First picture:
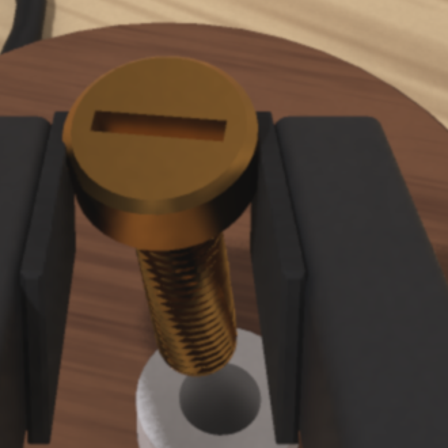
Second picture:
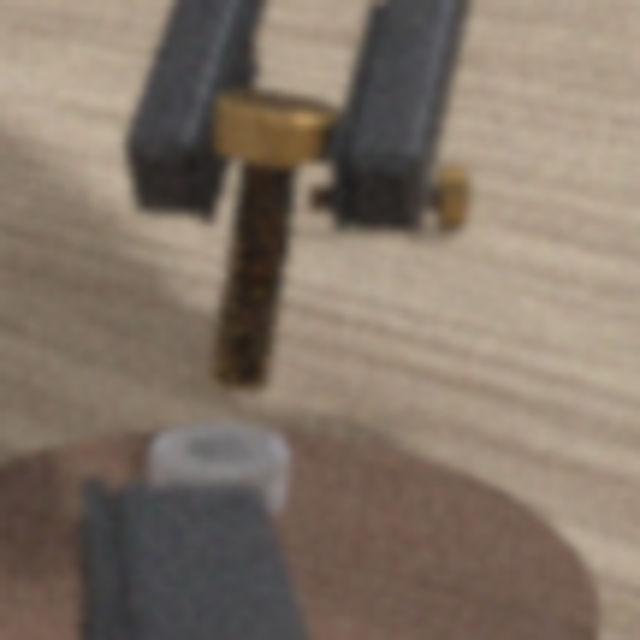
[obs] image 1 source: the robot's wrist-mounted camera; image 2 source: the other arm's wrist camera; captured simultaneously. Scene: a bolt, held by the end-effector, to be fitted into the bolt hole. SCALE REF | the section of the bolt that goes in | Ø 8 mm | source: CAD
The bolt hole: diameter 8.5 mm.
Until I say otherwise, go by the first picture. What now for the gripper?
Swing the bolt's back end 6° right and 4° away from the camera, pivoting on its lower end. Shift the bolt 2.5 mm right and 0.6 mm towards the camera. Then slide it straight in.
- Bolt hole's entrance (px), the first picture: (220, 398)
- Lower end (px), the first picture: (197, 341)
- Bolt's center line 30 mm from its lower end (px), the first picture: (165, 167)
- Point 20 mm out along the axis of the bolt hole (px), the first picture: (226, 290)
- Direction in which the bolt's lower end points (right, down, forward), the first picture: [0.11, 0.60, 0.80]
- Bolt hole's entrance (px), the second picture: (219, 449)
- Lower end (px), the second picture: (238, 382)
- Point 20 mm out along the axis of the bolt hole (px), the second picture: (221, 301)
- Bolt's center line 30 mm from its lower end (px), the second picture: (272, 147)
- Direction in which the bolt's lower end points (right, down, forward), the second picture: [-0.09, 0.91, 0.39]
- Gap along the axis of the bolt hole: 9.8 mm
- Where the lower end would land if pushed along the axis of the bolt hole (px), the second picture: (236, 453)
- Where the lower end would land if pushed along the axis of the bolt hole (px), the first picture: (196, 391)
